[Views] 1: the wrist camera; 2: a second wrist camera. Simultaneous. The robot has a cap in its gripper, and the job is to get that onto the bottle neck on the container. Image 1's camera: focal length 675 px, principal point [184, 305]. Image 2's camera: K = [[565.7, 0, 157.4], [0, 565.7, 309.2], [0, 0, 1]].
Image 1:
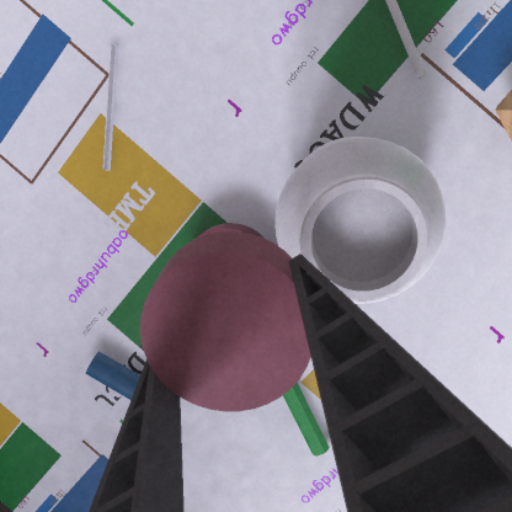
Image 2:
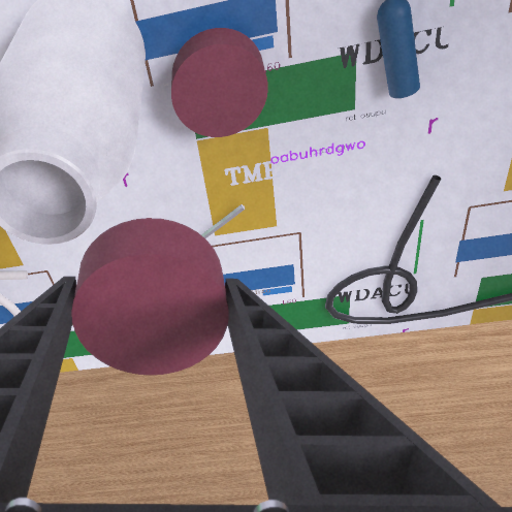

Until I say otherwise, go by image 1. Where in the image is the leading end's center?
[232, 308]
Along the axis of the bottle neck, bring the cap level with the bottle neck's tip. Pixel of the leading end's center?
[243, 287]
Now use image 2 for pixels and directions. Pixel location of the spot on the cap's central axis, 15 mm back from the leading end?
[150, 309]
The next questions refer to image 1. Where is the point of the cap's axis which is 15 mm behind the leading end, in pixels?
[227, 327]
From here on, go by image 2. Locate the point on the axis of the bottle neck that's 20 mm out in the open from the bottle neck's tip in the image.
[28, 237]
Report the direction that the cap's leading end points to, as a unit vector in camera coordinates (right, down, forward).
[0.00, -0.63, 0.78]
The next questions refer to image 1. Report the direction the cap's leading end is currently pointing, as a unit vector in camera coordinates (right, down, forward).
[0.15, -0.36, 0.92]
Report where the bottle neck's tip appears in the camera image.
[363, 240]
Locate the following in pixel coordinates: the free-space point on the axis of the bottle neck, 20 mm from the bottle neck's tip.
[366, 251]
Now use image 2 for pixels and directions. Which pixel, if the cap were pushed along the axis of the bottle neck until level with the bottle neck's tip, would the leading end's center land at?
[153, 226]
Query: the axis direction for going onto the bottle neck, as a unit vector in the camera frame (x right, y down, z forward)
[0.03, -0.72, 0.69]
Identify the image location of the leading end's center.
[150, 280]
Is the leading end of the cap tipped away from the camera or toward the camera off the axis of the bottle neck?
away
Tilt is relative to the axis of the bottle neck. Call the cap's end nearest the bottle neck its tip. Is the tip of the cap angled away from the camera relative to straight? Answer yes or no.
yes
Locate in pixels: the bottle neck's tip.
[38, 201]
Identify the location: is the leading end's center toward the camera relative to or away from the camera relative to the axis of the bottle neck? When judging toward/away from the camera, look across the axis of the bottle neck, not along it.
away
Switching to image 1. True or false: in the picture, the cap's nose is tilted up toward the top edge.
True
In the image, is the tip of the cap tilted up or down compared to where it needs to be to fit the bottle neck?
up
